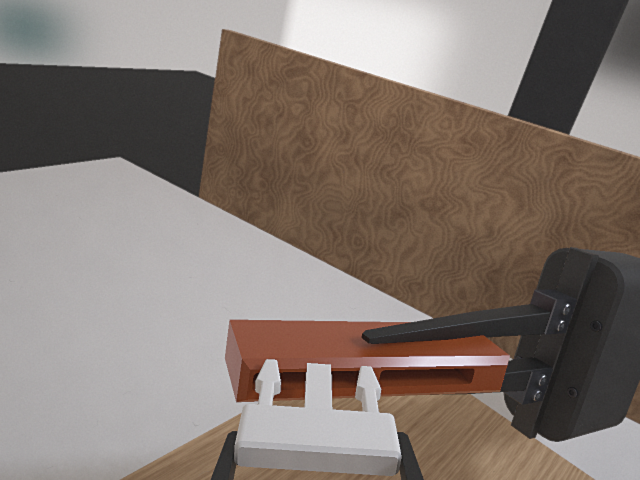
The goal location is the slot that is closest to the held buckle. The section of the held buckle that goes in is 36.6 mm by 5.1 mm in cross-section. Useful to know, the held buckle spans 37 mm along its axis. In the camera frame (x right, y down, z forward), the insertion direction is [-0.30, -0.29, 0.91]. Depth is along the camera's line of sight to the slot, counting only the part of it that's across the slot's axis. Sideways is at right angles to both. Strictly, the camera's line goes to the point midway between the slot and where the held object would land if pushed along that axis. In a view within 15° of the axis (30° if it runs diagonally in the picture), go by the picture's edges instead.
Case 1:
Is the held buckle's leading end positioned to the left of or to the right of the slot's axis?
right
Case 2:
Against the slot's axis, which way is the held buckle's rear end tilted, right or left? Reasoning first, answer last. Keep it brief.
Leading end at (318, 369)
30 mm back along its center line: (317, 441)
If it were straight, that would be at (353, 430)
The difference has a component of 36.6 px left
At about 3.98 px/mm, that's 36.6 / 3.98 = 9.2 mm
Its rear end leans asin(9.2 / 30) = 18° that way, so its leading end points right
So: left
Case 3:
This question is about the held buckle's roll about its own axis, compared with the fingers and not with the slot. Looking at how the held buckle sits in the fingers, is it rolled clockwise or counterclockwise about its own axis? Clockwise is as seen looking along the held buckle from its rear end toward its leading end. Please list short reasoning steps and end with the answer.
Across its leading end, its midline runs from (265, 365) to (371, 373)
Square in the fingers, that would run from (265, 369) to (371, 370)
So it's rolled about 4° clockwise
So: clockwise
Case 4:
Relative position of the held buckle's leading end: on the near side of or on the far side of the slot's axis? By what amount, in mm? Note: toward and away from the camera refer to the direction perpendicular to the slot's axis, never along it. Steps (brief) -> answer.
Leading end at (318, 369), slot at (310, 380)
Gap along the axis ≈ 5.2 mm
Pushed straight in, it lands at (313, 361)
Its miss has a component of 15.2 px to the near side
Scale that way ≈ 2.6 px/mm
Offset = 15.2 / 2.6 = 5.8 mm
So: 5.8 mm to the near side
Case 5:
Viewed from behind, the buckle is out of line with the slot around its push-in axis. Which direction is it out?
Counterclockwise
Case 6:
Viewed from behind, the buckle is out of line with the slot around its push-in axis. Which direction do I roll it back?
Clockwise
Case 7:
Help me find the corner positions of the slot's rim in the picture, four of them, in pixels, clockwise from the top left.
(253, 372), (366, 370), (362, 387), (251, 391)
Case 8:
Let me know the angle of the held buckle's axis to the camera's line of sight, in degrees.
36
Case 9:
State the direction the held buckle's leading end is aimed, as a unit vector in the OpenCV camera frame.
[0.00, -0.37, 0.93]
